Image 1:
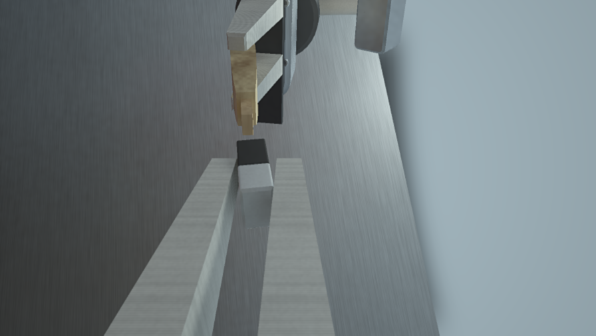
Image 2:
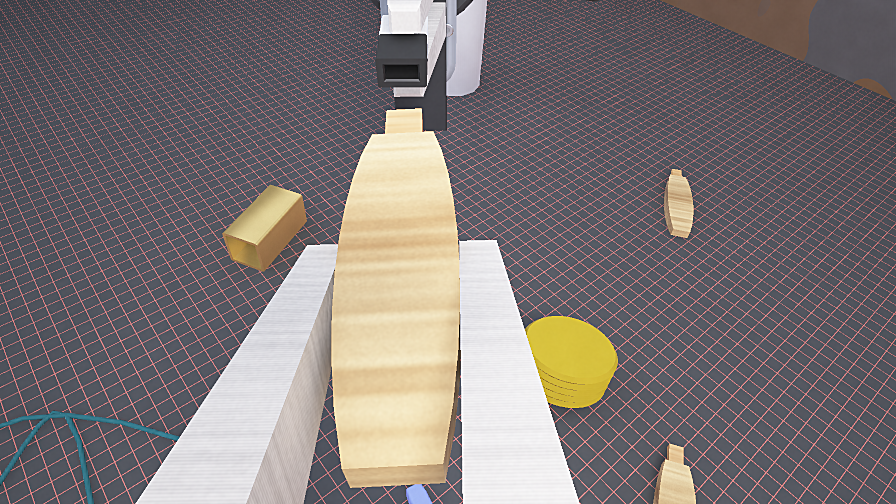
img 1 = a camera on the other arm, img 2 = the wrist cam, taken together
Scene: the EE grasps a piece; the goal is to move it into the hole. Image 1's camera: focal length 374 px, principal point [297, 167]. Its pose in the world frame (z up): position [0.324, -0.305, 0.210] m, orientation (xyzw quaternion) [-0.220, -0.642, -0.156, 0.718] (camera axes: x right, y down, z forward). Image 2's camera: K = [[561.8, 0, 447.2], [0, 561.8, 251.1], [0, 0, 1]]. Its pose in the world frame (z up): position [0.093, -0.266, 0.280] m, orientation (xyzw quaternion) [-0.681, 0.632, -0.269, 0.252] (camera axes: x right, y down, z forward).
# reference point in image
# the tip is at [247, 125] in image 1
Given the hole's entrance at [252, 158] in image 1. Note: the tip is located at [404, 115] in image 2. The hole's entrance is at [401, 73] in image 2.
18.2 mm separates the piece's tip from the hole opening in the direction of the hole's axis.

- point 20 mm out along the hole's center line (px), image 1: [248, 127]
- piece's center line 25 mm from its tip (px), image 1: [245, 93]
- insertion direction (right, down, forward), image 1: [0.16, 0.55, -0.82]
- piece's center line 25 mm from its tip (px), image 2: [403, 184]
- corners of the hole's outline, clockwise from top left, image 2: [384, 66], [417, 66], [418, 79], [385, 80]
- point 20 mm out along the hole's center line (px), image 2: [397, 119]
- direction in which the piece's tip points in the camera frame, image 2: [-0.04, -0.74, 0.68]
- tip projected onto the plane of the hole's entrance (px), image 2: [408, 74]
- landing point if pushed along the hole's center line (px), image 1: [250, 153]

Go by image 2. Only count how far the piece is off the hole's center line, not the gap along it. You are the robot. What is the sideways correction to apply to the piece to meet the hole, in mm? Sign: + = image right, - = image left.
-2 mm

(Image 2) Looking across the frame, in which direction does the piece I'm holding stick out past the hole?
To the right.

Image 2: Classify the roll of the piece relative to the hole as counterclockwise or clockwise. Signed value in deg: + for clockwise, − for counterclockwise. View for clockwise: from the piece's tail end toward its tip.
-2

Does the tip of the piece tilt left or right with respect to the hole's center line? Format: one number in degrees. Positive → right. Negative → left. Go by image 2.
-2

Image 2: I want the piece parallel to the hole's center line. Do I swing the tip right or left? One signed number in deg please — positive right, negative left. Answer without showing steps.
2

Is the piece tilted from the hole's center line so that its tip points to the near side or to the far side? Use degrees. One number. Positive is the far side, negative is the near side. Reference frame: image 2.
1

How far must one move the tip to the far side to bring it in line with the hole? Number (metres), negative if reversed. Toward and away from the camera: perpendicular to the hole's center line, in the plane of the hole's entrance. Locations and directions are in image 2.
0.000
